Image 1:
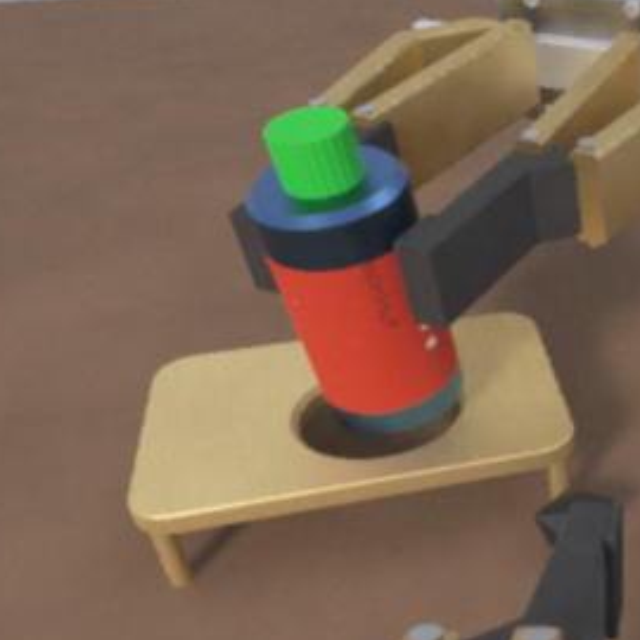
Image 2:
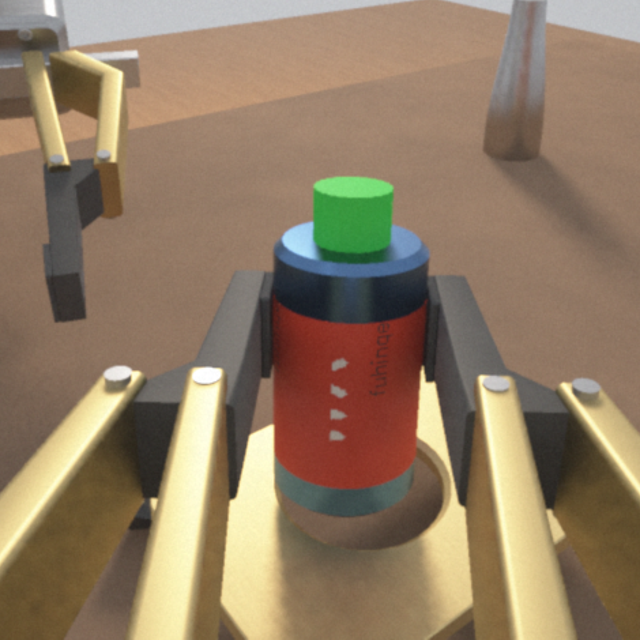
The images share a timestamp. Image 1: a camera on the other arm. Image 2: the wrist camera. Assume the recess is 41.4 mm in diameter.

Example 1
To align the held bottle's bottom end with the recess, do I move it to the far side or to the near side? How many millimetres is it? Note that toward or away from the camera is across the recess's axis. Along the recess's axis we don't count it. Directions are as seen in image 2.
3 mm to the far side
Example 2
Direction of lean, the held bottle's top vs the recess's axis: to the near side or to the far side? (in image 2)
far side
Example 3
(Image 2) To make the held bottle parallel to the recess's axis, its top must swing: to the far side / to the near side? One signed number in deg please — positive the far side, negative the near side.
-8
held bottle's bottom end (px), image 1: (399, 395)
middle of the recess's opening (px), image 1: (379, 408)
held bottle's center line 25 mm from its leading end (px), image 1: (372, 316)
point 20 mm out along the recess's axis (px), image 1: (364, 341)
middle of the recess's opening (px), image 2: (362, 479)
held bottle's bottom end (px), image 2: (343, 476)
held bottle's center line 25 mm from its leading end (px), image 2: (346, 386)
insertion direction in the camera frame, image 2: [-0.01, 0.89, 0.46]
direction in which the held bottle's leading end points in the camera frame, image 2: [-0.02, 0.94, 0.33]
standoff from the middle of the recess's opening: 3 mm
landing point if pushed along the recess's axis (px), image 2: (343, 486)
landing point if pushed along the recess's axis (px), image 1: (401, 406)
